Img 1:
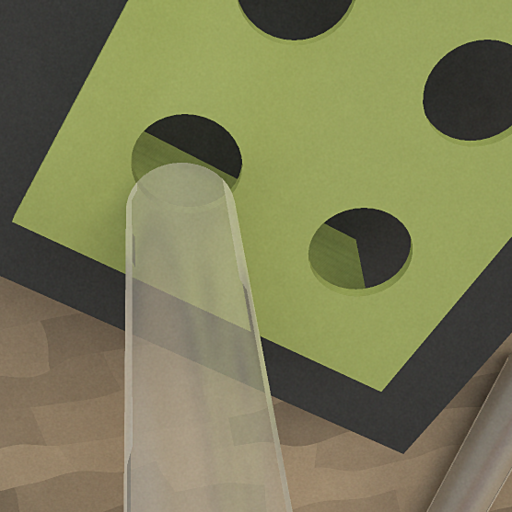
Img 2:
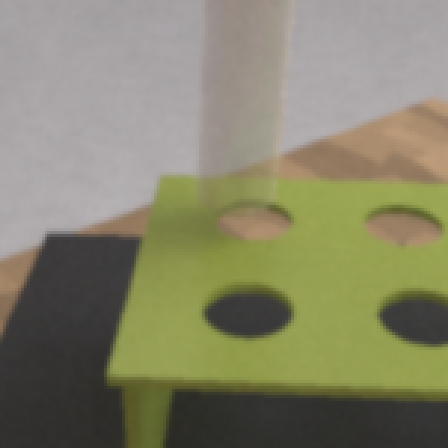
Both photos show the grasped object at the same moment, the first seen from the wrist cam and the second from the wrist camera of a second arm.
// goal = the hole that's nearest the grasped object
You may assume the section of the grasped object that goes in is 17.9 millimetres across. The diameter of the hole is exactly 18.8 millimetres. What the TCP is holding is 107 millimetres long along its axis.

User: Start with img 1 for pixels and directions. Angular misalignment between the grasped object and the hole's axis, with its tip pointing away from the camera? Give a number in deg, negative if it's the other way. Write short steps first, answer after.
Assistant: Tip at (180,208)
50 mm back along its center line: (198,406)
If it were straight, that would be at (160,410)
The difference has a component of 5.7 px toward the camera
At about 6.24 px/mm, that's 5.7 / 6.24 = 0.9 mm
Its back end leans asin(0.9 / 50) = 1° that way, so its tip points away from the camera
=> 1

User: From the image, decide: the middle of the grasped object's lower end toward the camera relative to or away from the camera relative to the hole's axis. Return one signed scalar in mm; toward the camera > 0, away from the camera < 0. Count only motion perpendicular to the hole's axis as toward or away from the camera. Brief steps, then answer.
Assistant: Img 1: tip at (180,208), hole at (186,165)
Img 2: tip at (235,196), hole at (253,219)
Let g be the gap along the axis, d the offset away from img 1's camera, and s the offset to the right in img 1
s ≈ -0.3 mm
In img 1 it looks 7.2 mm out along the axis: 0.46 g + 0.89 d = 7.2
In img 2 it looks 5.3 mm out along the axis: 0.86 g - 0.19 d - 0.48 s = 5.3
Solving: g = 7.0 mm, d = 4.5 mm
=> -4.5

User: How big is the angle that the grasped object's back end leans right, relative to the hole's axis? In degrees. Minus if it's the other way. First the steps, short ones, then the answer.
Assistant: Tip at (180,208)
50 mm back along its center line: (198,406)
If it were straight, that would be at (160,410)
The difference has a component of 36.9 px right
At about 8.21 px/mm, that's 36.9 / 8.21 = 4.5 mm
Its back end leans asin(4.5 / 50) = 5° that way, so its tip points left
=> 5
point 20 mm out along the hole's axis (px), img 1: (181,225)
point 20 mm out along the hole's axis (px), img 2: (255,143)
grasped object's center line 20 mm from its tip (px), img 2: (240,120)
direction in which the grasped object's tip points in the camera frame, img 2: [-0.05, 0.83, 0.55]
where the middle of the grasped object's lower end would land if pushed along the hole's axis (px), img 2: (235,222)
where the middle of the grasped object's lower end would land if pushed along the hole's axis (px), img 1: (182,188)
